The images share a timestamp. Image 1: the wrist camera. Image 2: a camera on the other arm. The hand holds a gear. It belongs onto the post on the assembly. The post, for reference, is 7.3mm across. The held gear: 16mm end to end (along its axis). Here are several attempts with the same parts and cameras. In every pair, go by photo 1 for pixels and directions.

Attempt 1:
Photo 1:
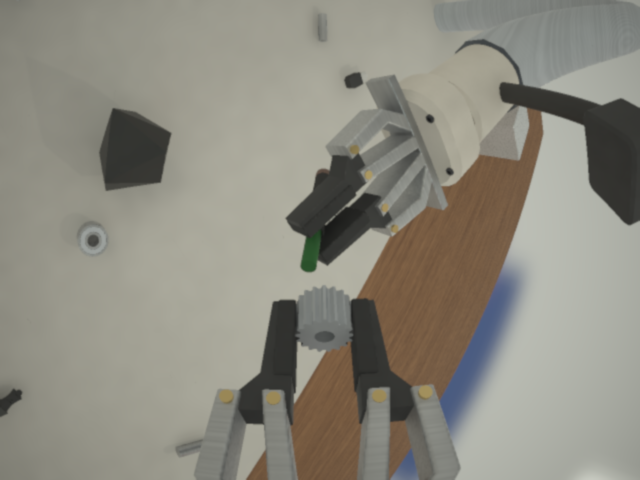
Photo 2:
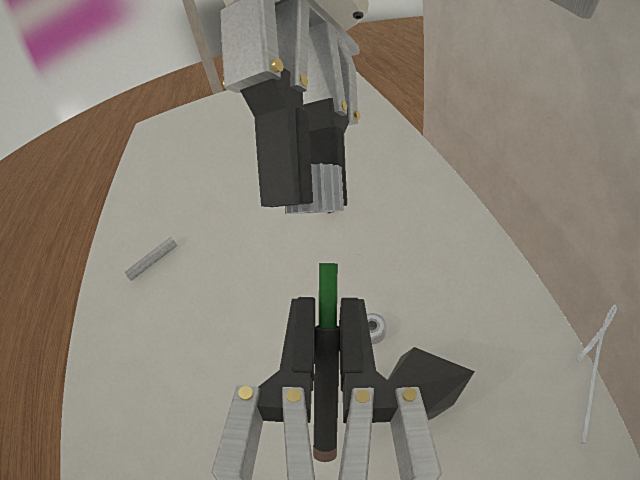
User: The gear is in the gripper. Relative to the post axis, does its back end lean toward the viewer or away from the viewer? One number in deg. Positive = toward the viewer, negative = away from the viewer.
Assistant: -1

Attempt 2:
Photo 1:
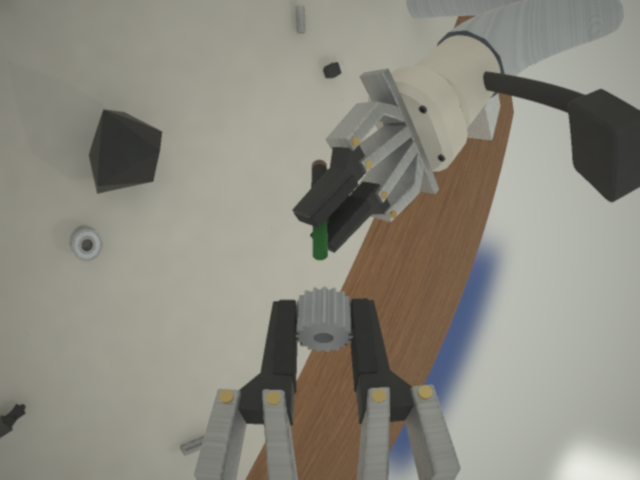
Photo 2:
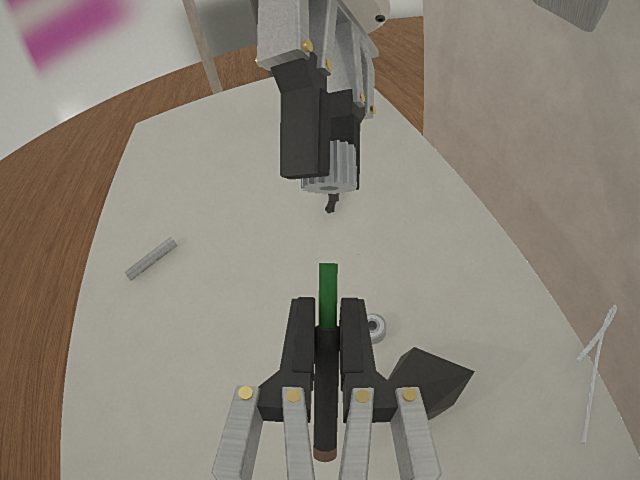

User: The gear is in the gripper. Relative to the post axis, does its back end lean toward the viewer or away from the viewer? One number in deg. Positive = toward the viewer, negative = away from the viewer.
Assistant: -2

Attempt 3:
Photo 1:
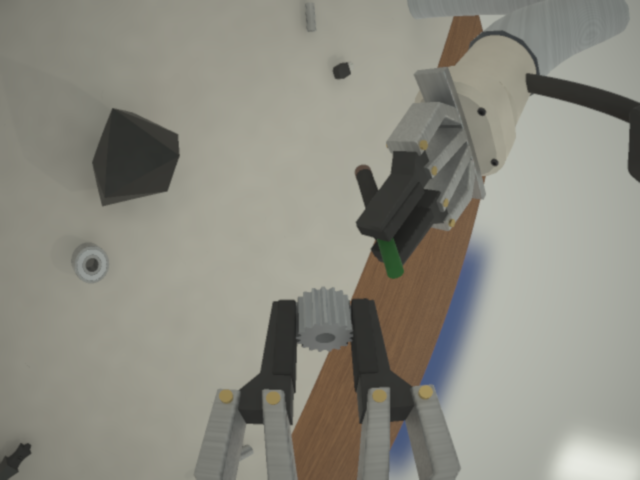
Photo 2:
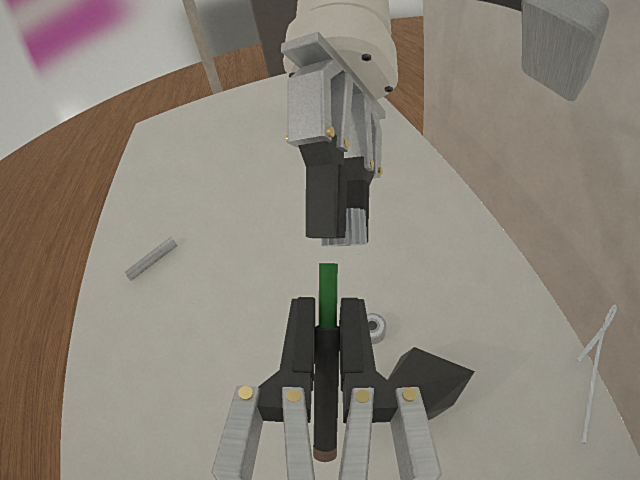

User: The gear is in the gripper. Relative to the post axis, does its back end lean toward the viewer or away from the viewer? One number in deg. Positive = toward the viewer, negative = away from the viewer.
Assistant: -3

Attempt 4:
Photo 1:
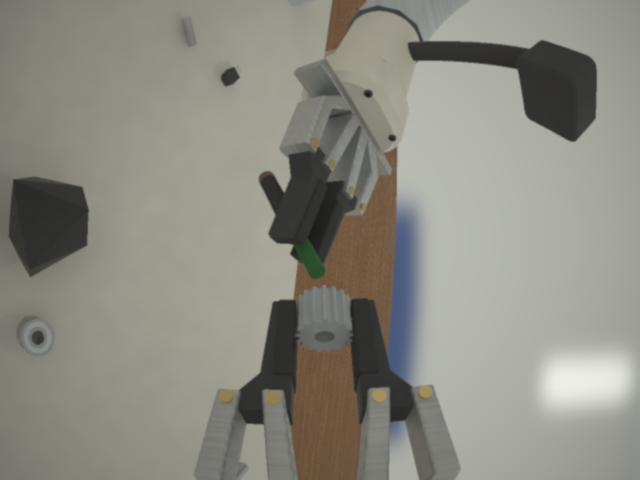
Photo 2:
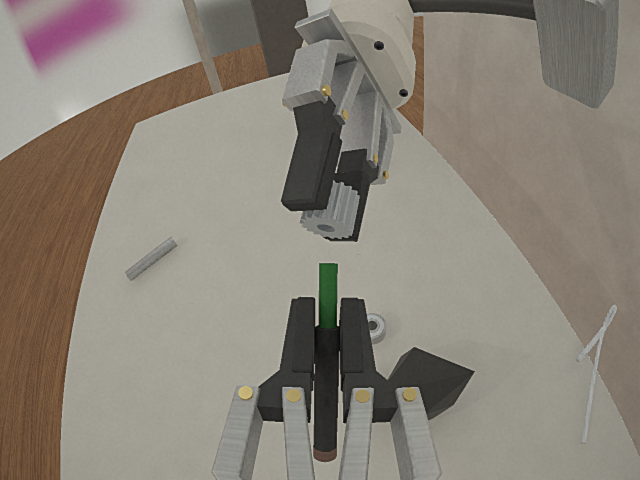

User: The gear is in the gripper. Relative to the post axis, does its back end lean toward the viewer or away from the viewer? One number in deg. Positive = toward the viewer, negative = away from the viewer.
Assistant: 7

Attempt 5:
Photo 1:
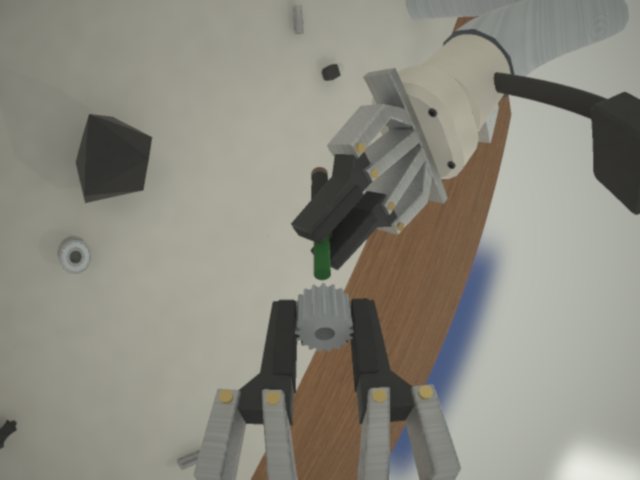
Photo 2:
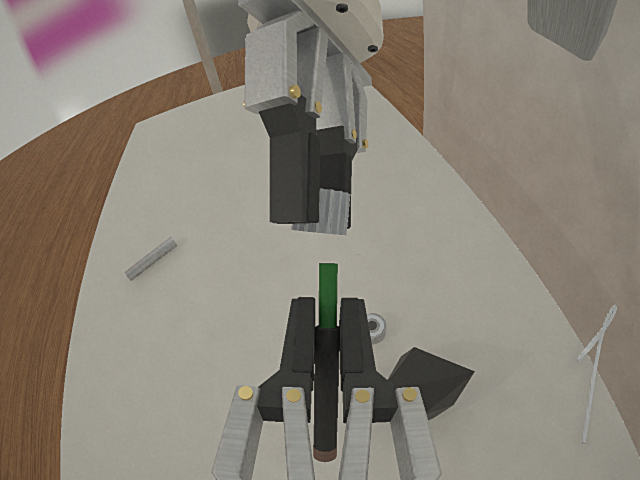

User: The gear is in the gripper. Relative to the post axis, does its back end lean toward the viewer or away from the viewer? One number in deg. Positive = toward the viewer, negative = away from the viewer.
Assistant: 6

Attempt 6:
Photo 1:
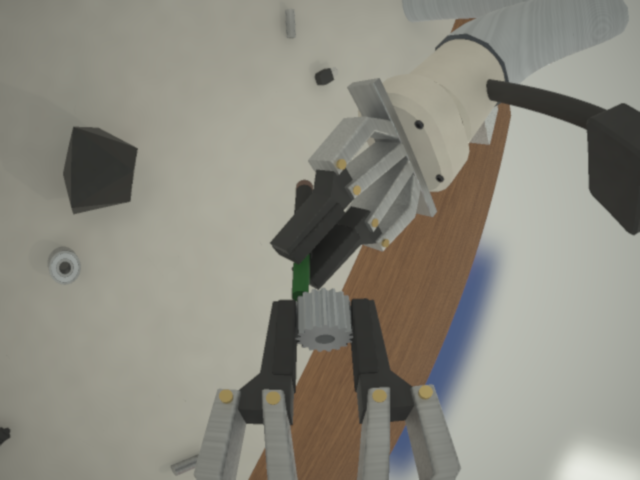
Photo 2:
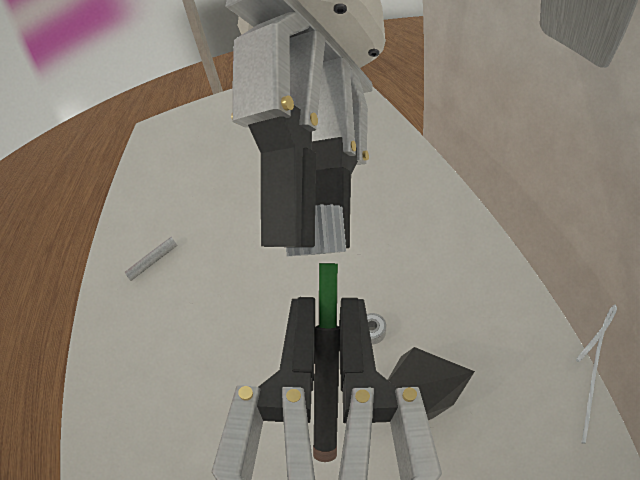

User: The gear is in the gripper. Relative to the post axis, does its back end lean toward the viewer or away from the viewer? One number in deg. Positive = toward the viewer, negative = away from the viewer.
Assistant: -6
